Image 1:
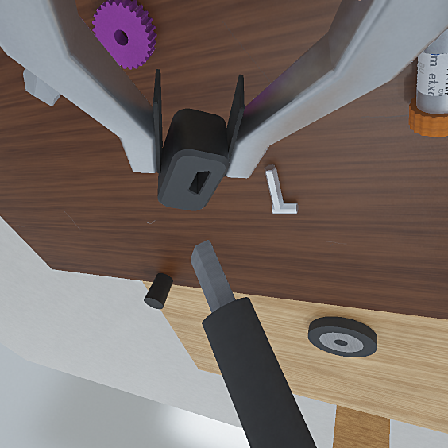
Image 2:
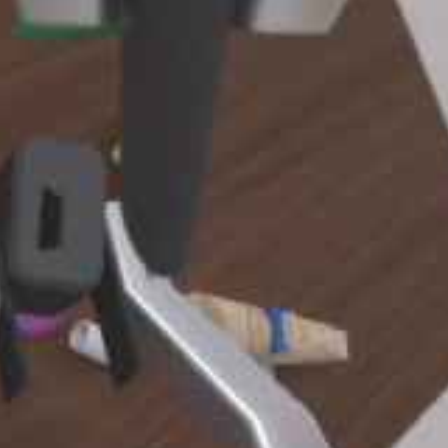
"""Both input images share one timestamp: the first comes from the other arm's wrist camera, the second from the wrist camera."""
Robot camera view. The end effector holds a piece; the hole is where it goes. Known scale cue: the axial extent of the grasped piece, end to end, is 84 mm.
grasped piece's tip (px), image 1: [198, 251]
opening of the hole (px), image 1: [198, 183]
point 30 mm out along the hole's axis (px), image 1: [202, 282]
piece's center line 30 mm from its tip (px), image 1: [261, 399]
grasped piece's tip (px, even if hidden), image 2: [152, 244]
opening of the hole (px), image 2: [51, 219]
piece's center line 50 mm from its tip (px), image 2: [169, 57]
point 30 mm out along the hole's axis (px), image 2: [123, 147]
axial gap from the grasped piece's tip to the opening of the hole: 29 mm
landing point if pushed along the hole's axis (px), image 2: [78, 302]
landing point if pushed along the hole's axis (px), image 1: [195, 147]
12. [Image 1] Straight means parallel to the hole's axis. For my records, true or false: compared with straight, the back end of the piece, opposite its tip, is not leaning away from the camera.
False
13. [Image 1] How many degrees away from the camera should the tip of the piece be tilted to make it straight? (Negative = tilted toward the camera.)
8.6°
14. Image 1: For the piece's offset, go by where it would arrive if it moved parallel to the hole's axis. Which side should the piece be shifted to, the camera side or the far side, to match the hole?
The far side, 14 mm.
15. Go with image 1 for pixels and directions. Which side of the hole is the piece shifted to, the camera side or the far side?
The camera side, 14 mm.
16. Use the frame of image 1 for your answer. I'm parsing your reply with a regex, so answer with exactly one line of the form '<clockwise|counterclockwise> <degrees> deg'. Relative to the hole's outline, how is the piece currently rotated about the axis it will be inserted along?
counterclockwise 10.7 deg
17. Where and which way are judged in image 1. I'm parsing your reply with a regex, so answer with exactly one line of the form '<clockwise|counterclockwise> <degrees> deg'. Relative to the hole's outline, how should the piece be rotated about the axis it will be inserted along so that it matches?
clockwise 10.7 deg
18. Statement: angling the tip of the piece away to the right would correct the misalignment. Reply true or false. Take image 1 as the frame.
true
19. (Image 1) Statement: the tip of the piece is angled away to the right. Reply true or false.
false
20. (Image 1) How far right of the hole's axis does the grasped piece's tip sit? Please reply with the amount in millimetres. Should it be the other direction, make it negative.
-1
